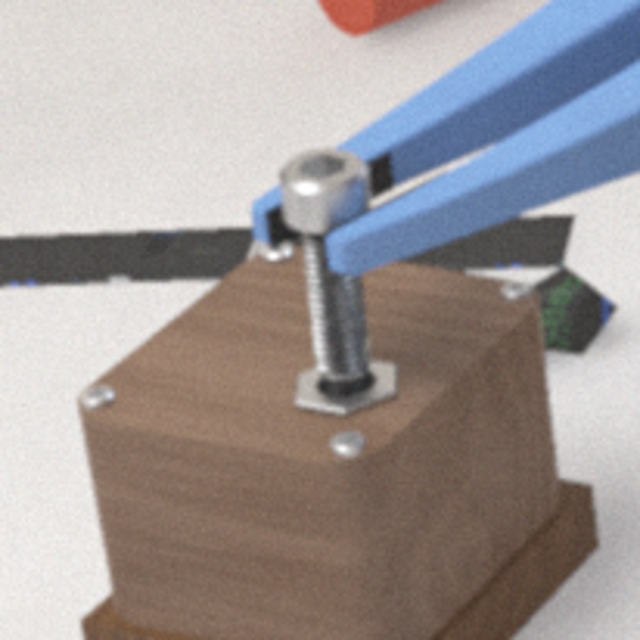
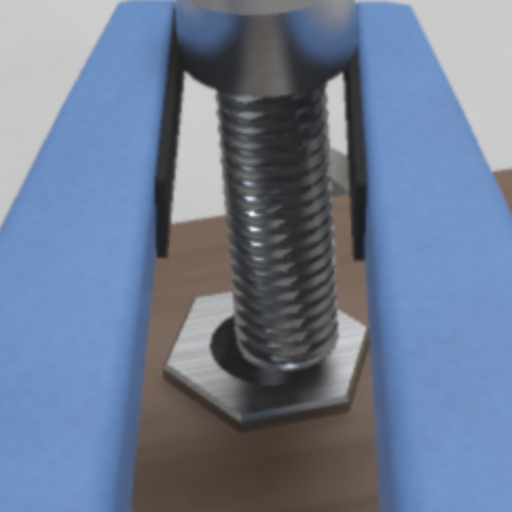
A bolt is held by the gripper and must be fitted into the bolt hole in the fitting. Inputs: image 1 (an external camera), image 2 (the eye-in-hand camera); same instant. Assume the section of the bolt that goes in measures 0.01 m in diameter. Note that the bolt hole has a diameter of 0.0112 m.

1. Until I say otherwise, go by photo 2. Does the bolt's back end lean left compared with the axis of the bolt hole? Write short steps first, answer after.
Bottom at (287, 339)
30 mm back along its center line: (269, 65)
If it were straight, that would be at (292, 67)
The difference has a component of 22.7 px left
At about 11.48 px/mm, that's 22.7 / 11.48 = 2.0 mm
Its back end leans asin(2.0 / 30) = 4° that way, so its bottom points right
Answer: yes

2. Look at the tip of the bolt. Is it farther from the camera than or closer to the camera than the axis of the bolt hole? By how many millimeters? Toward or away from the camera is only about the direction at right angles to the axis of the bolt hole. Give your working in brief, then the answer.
Photo 2: bottom at (287, 339), bolt hole at (268, 344)
Photo 1: bottom at (344, 366), bolt hole at (346, 382)
Let g be the gap along the axis, d the offset away from photo 2's camera, and s the offset to the right in photo 2
s ≈ 1.9 mm
In photo 2 it looks 0.6 mm out along the axis: 0.76 g + 0.65 d = 0.6
In photo 1 it looks 2.9 mm out along the axis: 0.89 g - 0.28 d + 0.37 s = 2.9
Solving: g = 2.0 mm, d = -1.4 mm
Answer: closer, 1.4 mm

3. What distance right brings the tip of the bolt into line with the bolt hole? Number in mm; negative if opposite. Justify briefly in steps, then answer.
Bottom at (287, 339), bolt hole at (268, 344)
Gap along the axis ≈ 2.0 mm
Pushed straight in, it lands at (287, 355)
Its miss has a component of 19.4 px right
Scale that way ≈ 10.49 px/mm
Offset = 19.4 / 10.49 = 1.8 mm
Answer: -1.8
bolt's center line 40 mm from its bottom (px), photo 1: (323, 168)
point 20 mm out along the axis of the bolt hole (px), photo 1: (331, 282)
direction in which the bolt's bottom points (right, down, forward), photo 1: [0.04, 0.86, 0.50]
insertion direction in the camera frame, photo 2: [0.00, 0.90, 0.44]
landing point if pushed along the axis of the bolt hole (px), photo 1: (345, 376)
